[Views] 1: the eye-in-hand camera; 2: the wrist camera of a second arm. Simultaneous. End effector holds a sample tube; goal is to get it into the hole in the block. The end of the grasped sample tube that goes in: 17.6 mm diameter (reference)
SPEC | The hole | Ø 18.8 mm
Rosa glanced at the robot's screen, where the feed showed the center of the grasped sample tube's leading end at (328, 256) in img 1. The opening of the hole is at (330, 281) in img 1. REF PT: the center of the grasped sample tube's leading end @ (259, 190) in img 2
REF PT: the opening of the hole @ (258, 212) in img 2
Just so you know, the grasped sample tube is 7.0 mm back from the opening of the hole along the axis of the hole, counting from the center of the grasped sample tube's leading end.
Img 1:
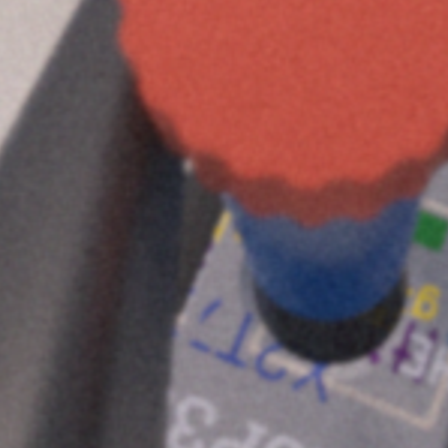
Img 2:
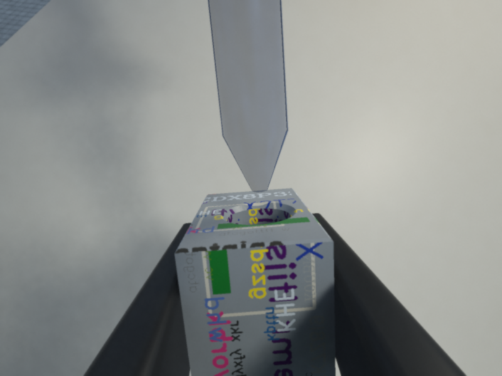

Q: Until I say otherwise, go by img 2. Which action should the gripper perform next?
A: Tilt the sample tube's tail end 2 degrees further from the camera, pivoting on its leading end. Shift the sample tube 0.8 mm to the left and 1.8 mm further from the camera. Then slide it straight in.
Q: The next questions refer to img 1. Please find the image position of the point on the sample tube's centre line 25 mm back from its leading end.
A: (325, 216)
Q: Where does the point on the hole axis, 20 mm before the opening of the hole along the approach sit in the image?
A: (324, 261)
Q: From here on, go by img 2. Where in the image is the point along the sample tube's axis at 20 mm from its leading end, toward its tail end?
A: (253, 117)
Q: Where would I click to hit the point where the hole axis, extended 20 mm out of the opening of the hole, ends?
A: (253, 143)
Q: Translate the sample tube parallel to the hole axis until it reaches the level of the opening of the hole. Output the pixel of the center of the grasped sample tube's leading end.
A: (261, 214)
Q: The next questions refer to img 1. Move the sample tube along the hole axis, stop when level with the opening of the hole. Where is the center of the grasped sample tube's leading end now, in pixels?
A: (330, 263)
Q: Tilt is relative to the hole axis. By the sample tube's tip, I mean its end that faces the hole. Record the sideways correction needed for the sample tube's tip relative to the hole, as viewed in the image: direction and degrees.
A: Right, 2°
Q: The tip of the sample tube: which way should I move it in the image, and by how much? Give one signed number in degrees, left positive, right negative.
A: -2°
